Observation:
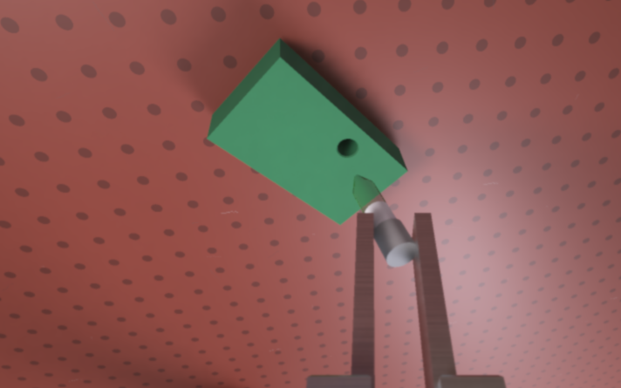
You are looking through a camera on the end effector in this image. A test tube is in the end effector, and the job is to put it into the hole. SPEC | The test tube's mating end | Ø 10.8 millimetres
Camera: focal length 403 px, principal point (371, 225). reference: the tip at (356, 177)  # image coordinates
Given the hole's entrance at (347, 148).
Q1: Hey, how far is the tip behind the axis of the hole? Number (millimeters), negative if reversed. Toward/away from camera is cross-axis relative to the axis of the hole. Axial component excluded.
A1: -11.2
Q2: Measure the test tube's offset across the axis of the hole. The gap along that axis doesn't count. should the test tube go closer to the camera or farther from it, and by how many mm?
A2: farther from the camera, 11.2 mm
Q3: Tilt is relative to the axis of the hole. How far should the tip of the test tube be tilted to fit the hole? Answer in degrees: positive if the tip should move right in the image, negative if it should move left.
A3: +11°
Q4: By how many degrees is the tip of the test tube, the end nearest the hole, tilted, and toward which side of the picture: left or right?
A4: 11° to the left
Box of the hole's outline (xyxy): [337, 139, 357, 156]
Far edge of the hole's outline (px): (349, 156)
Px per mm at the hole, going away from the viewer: 1.5
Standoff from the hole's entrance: 41.4 mm
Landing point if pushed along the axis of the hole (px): (345, 130)
